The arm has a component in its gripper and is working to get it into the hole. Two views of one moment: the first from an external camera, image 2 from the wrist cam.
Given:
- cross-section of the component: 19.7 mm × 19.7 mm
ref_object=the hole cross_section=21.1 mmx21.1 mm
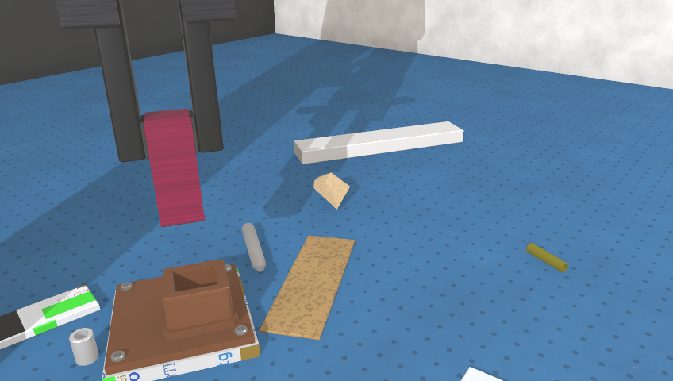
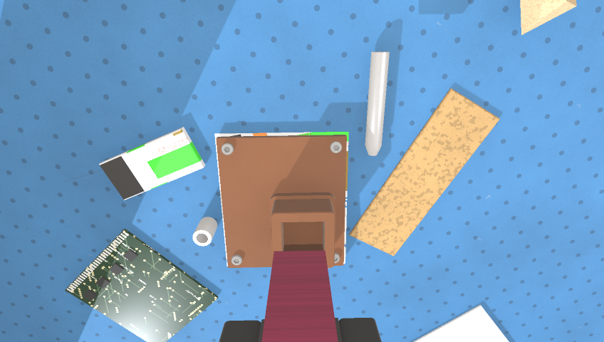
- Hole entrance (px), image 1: (195,277)
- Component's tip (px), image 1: (182,216)
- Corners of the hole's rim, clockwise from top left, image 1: (172,271), (214,264), (218,283), (173,292)
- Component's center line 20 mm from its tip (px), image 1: (176,177)
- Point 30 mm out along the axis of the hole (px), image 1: (186,222)
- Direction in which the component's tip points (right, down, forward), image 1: [0.04, 0.94, 0.35]
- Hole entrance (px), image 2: (303,241)
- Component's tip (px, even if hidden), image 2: (300,272)
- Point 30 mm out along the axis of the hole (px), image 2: (304,278)
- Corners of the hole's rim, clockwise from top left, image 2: (281,222), (325,221), (324,260), (282,261)
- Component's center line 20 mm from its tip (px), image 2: (300,306)
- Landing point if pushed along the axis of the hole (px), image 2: (299,234)
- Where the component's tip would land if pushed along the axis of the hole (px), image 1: (191,274)

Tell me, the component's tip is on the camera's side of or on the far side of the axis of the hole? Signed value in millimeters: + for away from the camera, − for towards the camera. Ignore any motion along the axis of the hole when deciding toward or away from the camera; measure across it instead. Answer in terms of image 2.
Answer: -4.1

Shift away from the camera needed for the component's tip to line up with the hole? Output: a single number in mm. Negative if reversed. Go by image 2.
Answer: 4.1

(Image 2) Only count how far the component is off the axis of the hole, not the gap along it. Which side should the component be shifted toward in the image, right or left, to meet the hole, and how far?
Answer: Right, 1.6 mm

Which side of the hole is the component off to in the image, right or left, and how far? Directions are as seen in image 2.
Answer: Left, 1.6 mm
